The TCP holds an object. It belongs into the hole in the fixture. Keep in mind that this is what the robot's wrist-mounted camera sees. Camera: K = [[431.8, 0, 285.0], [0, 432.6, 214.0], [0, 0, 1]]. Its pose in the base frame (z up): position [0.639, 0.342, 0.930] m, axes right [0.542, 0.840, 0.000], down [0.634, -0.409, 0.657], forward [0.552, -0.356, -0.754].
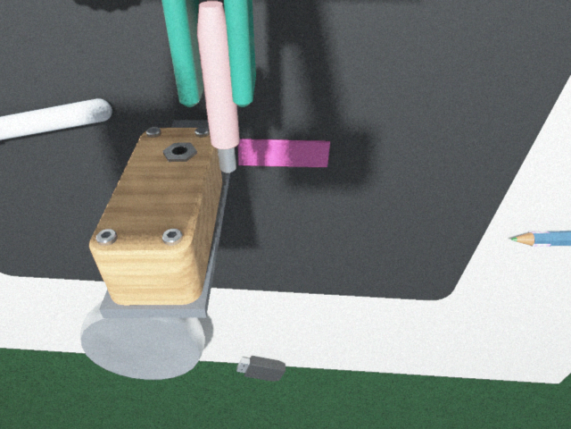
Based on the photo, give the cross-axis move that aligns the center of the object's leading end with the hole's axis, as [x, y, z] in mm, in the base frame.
[-10.7, -16.9, -16.4]
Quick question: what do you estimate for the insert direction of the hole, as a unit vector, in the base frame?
[0.84, -0.54, 0.00]
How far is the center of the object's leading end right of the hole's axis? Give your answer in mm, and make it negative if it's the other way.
16
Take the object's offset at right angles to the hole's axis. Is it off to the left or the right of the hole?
right
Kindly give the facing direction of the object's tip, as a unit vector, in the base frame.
[0.84, -0.54, 0.00]
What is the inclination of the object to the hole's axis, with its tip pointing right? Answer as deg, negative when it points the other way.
0
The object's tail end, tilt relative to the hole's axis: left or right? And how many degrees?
0°
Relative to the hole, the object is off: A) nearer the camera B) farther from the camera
A
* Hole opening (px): (179, 150)
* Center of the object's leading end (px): (228, 169)
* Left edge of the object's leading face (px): (222, 170)
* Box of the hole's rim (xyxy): [171, 146, 187, 154]
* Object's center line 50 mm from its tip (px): (211, 12)
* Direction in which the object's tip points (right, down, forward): [0.00, 0.75, 0.66]
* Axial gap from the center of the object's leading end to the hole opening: 3 mm
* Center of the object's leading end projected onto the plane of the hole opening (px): (229, 176)
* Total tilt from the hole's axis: 0°
